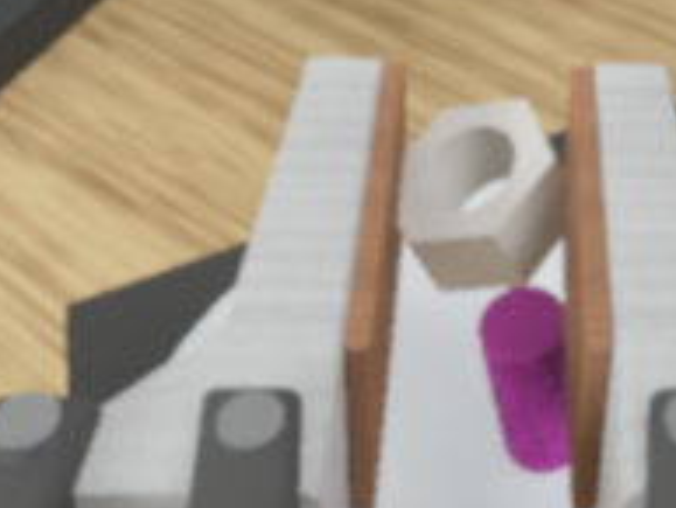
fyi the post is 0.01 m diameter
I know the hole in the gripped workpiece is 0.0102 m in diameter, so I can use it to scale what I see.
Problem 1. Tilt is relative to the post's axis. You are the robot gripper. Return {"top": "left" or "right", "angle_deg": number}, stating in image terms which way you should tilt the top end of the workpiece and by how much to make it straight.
{"top": "right", "angle_deg": 14}
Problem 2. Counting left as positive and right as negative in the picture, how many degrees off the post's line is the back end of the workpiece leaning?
14°
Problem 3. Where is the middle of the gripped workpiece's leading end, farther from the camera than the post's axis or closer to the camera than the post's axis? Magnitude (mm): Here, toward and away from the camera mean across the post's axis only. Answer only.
0 mm
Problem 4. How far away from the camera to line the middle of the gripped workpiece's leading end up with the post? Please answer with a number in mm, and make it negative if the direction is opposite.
0
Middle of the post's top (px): (521, 320)
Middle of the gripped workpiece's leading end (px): (500, 220)
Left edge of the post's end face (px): (478, 331)
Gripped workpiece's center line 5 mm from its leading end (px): (481, 190)
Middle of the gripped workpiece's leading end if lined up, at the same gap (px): (500, 220)
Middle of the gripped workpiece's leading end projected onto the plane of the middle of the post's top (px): (521, 320)
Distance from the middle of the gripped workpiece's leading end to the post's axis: 0 mm
